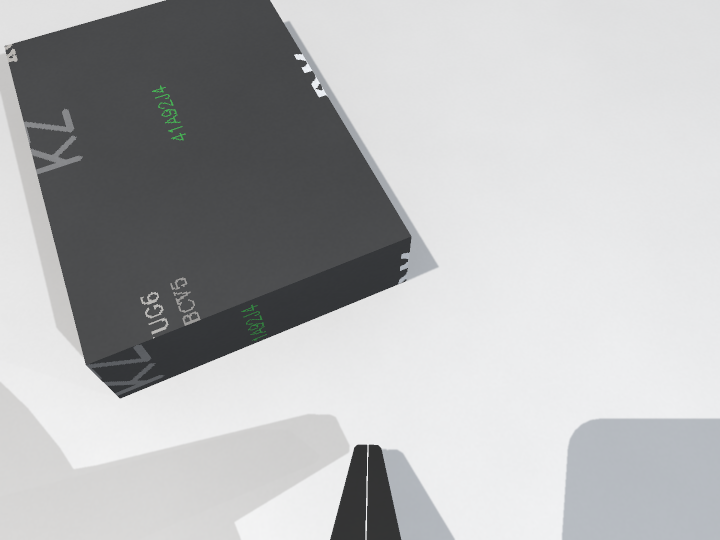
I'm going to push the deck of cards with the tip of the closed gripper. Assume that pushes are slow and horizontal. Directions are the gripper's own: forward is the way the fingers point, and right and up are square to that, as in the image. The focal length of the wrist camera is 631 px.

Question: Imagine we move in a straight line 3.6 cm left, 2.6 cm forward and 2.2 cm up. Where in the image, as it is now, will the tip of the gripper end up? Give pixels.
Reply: (199, 290)

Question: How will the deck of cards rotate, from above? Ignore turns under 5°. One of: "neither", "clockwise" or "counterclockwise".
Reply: clockwise
